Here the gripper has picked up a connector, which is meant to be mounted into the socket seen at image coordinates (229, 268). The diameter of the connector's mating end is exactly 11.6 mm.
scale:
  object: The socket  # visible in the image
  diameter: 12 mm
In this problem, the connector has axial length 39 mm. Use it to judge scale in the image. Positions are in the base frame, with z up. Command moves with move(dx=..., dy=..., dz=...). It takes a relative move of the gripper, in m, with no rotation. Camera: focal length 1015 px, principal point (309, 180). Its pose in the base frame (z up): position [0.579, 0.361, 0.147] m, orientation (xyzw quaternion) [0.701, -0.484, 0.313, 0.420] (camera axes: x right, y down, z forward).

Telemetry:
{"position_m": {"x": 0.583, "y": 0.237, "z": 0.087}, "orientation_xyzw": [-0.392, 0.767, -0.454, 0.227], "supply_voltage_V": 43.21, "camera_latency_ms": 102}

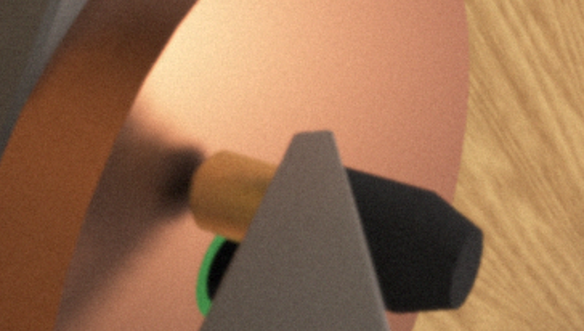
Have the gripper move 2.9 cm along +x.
move(dx=0.029, dy=0.000, dz=0.000)
